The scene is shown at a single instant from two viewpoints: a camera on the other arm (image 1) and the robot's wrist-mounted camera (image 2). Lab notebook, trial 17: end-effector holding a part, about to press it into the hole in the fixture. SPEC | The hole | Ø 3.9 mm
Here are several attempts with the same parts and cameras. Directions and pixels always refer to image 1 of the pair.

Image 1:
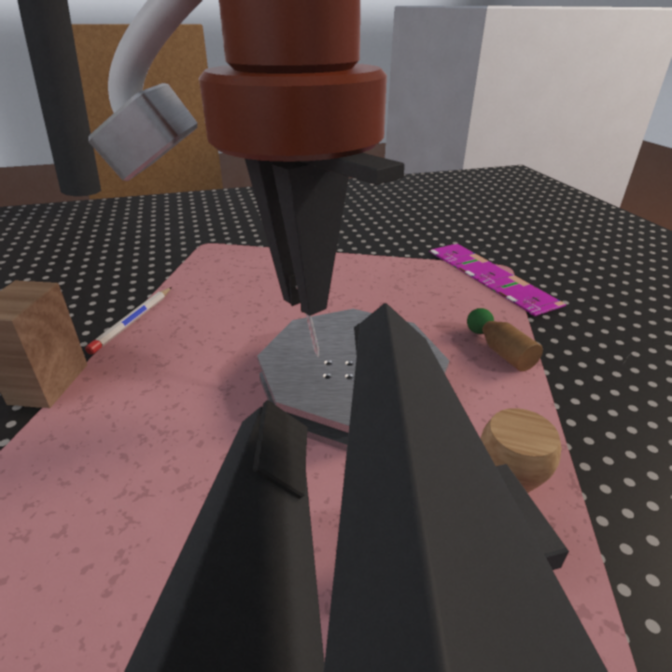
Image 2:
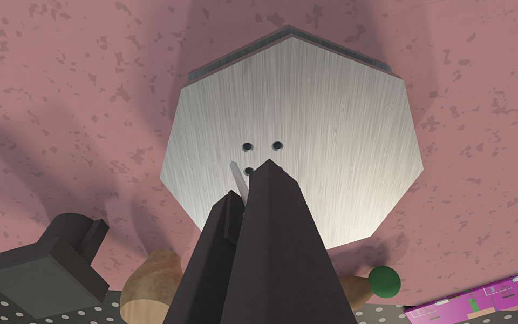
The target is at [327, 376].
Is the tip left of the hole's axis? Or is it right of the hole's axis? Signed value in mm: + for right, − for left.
-5.2
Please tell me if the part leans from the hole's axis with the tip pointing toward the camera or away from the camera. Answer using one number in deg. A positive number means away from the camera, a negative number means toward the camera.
-14
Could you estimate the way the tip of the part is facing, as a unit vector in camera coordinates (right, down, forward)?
[0.20, 0.92, 0.34]
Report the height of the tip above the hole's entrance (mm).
17.7 mm

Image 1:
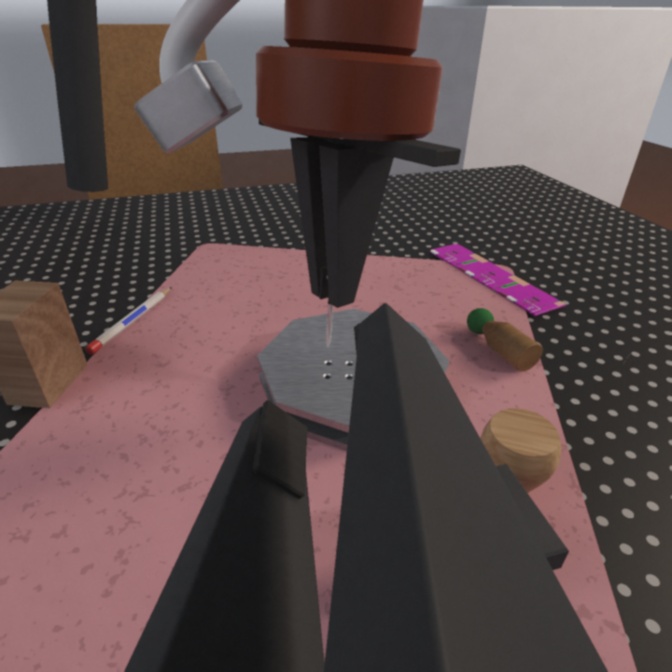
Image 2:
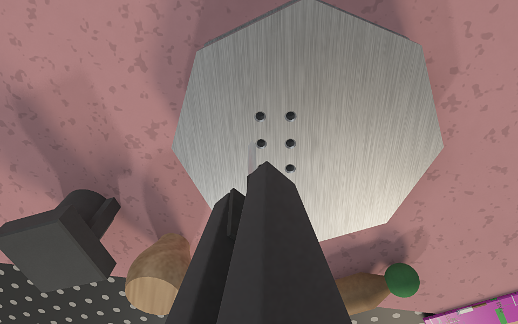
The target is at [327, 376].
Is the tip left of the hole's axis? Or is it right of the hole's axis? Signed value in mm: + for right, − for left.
0.2
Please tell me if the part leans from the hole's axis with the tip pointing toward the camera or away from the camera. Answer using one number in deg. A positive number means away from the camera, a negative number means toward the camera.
-5
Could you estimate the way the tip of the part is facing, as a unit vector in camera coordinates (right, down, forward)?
[-0.07, 0.87, 0.49]
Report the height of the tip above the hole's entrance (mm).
22.4 mm

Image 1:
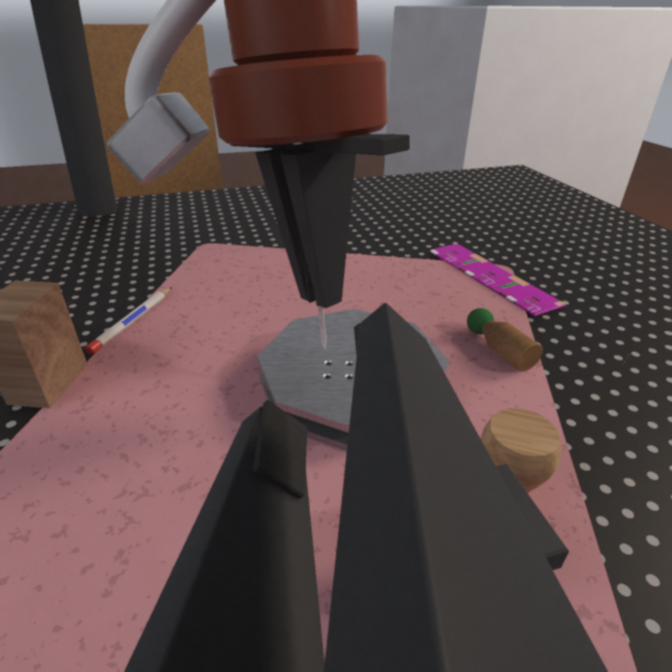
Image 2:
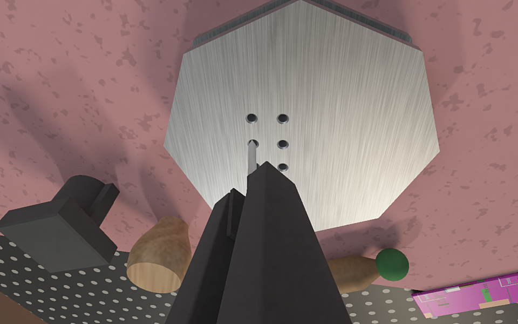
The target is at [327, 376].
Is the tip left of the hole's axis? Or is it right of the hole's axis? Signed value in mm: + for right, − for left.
-1.5
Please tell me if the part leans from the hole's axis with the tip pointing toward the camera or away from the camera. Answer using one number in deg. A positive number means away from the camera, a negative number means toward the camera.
-7
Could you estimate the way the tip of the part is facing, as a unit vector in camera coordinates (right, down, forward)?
[0.08, 0.89, 0.46]
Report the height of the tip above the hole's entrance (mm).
18.3 mm

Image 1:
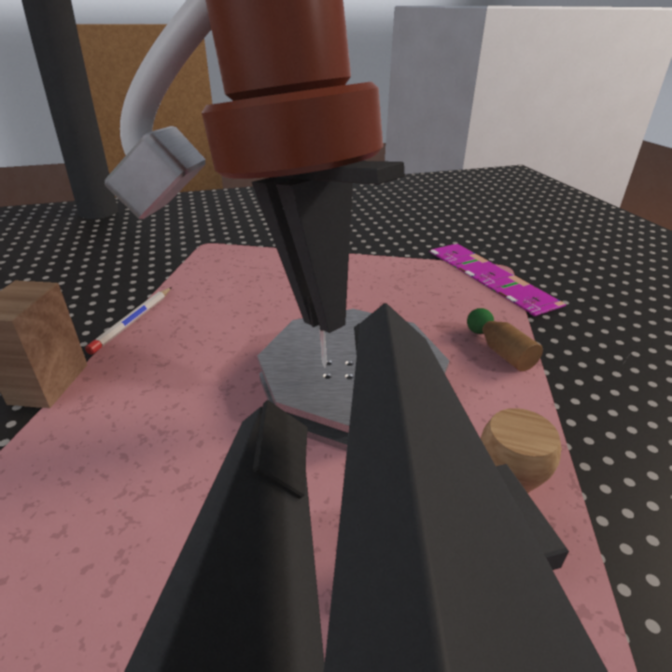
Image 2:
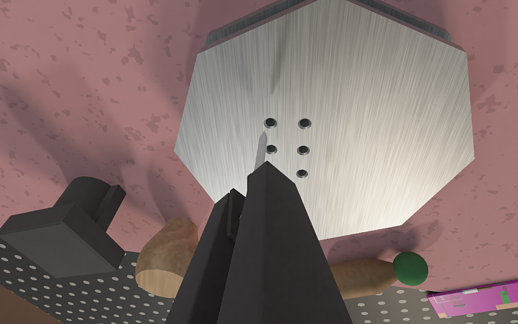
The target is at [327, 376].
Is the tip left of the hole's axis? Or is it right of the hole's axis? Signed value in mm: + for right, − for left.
-1.6
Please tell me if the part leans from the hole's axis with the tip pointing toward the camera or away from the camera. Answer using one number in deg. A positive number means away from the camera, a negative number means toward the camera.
0
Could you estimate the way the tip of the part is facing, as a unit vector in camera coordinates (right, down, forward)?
[0.04, 0.83, 0.56]
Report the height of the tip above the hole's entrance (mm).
7.4 mm

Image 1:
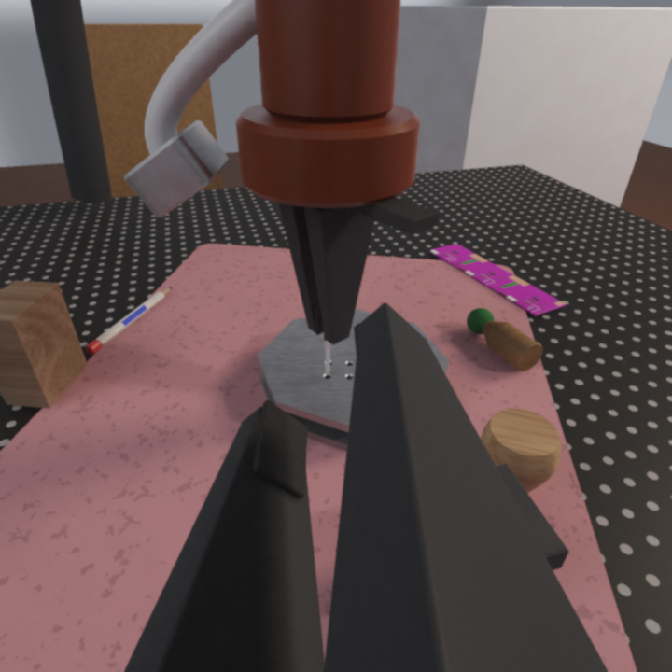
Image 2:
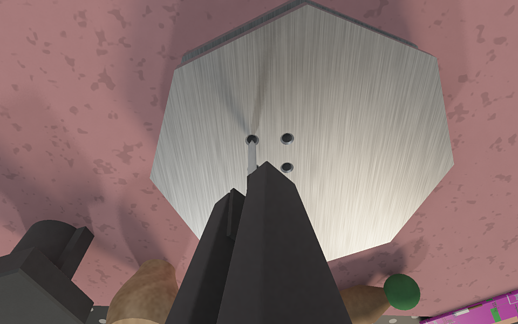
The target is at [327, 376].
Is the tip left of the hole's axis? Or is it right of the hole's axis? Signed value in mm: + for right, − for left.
0.0
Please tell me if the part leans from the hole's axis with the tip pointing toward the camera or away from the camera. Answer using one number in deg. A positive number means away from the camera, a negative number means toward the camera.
0
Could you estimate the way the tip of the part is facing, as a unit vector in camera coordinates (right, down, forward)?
[-0.01, 0.83, 0.56]
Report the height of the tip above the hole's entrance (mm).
0.2 mm

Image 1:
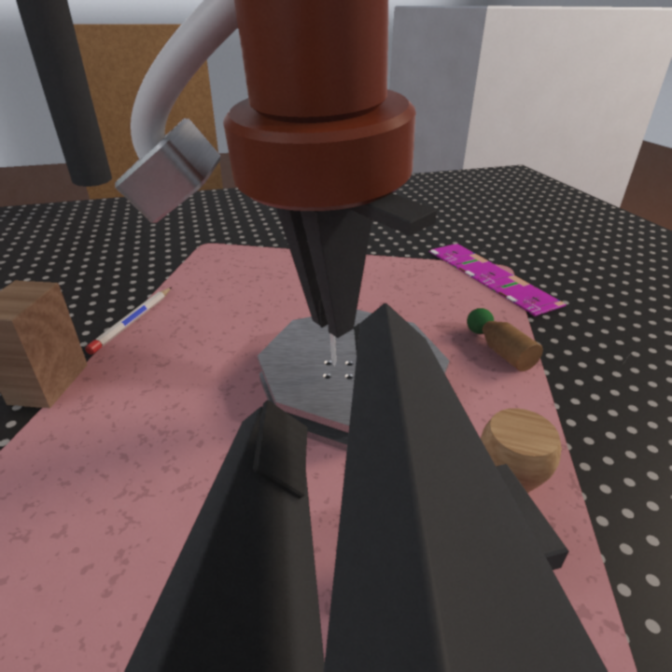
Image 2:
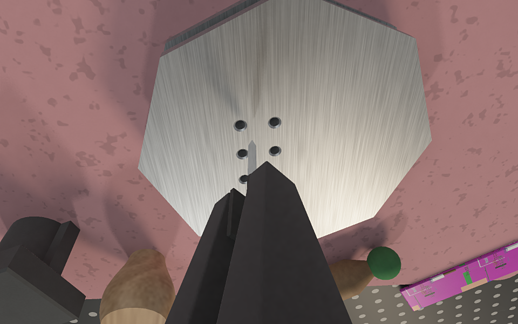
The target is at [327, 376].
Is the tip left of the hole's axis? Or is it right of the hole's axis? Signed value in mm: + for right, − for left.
4.1
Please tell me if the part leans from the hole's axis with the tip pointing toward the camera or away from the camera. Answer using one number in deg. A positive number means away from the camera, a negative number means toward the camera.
5
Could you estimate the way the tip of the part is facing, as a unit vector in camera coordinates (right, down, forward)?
[0.05, 0.77, 0.63]
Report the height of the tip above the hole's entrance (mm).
4.8 mm
